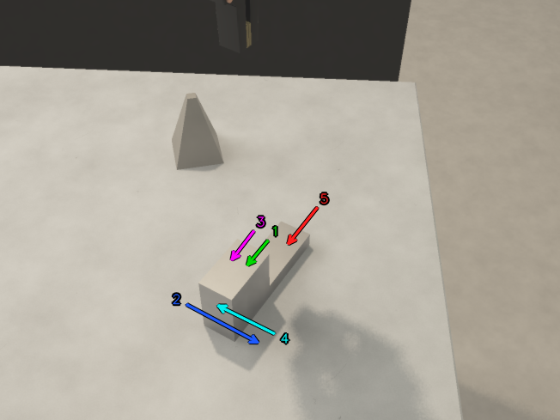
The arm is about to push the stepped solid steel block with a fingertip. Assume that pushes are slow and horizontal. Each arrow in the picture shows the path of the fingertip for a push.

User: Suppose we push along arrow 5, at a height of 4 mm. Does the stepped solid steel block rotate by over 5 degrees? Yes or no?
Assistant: No
